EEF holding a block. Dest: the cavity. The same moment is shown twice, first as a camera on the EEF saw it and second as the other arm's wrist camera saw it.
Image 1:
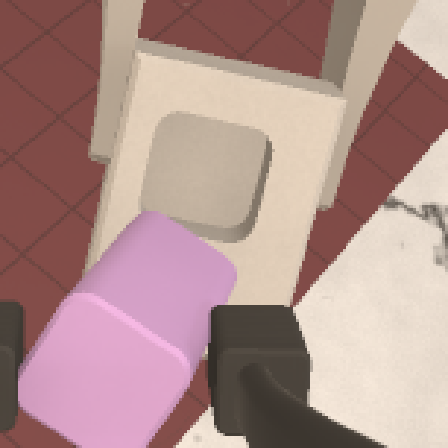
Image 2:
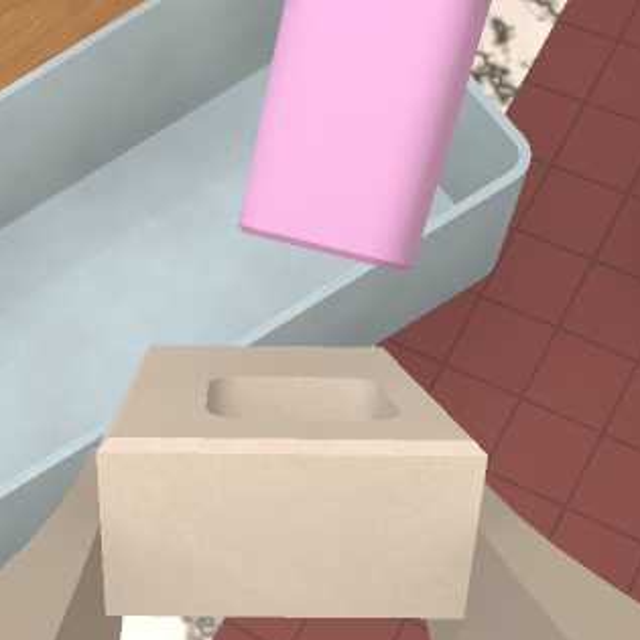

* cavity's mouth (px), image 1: (205, 178)
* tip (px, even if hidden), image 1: (163, 282)
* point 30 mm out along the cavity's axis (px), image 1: (218, 234)
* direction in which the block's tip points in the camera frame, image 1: [0.18, -0.34, 0.92]
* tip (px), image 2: (327, 252)
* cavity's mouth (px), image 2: (298, 396)
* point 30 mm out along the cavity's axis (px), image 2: (315, 37)
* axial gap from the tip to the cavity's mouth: 12 mm
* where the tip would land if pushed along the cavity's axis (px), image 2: (321, 369)
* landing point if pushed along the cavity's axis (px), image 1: (161, 257)
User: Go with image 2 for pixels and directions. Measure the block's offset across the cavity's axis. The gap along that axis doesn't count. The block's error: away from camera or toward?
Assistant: Away from the camera.
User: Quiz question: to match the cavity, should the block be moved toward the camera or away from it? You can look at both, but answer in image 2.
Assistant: Toward it
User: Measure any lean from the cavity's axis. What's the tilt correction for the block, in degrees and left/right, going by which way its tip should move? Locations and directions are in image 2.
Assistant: 12° right
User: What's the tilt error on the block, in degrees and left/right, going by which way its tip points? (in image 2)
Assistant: 12° left
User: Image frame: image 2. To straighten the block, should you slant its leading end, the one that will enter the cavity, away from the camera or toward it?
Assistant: away
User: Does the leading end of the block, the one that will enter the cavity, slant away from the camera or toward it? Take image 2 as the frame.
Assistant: toward
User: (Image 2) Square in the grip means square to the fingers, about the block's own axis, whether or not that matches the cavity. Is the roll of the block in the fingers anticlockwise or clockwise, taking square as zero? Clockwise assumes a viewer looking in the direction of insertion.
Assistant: clockwise
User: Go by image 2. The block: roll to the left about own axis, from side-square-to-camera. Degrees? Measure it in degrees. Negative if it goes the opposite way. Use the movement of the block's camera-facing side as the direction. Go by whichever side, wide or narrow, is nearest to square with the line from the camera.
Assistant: 12
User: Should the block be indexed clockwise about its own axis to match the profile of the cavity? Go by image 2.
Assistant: no
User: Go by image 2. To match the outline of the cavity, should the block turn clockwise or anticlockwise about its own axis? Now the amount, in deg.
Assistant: anticlockwise, 19 degrees
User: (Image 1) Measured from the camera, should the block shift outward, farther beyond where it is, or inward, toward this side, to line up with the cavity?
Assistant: Inward
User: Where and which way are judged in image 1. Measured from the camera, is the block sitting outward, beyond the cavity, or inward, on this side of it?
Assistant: Outward
